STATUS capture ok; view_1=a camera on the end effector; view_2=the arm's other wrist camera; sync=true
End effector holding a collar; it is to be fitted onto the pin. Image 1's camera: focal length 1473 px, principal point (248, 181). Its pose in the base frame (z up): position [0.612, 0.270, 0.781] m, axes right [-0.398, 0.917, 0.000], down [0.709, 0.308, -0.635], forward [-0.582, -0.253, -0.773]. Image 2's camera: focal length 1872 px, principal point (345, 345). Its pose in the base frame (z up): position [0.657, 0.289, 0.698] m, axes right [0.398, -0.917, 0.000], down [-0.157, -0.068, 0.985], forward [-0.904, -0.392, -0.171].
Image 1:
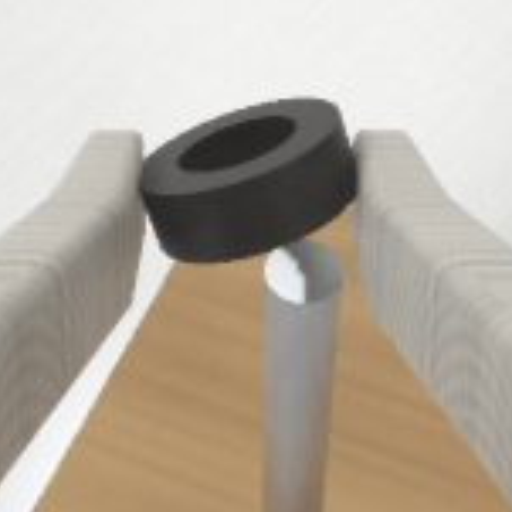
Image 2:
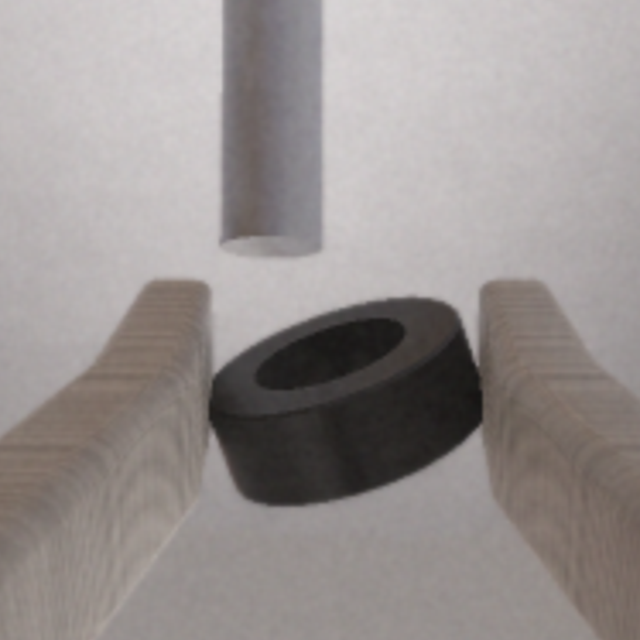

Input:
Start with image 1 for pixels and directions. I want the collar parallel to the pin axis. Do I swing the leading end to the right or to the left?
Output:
left
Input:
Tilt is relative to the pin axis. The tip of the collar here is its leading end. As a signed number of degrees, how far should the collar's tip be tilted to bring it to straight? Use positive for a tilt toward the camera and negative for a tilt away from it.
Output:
-29°
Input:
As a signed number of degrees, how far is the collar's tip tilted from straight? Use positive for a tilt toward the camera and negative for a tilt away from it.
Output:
+29°
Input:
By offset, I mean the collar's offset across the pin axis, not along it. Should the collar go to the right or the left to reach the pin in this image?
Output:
The right
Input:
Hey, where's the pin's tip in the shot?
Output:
(304, 270)
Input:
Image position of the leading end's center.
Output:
(260, 212)
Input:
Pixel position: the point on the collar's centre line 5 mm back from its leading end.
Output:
(243, 163)
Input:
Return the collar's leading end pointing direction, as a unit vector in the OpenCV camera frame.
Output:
[0.31, 0.89, 0.34]
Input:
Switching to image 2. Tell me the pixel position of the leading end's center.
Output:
(329, 353)
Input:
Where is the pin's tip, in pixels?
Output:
(271, 247)
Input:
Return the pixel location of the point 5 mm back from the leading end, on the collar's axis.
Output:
(351, 414)
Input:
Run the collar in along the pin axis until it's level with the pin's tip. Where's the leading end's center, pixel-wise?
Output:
(329, 251)
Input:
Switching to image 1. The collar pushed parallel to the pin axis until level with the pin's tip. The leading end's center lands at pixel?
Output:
(260, 261)
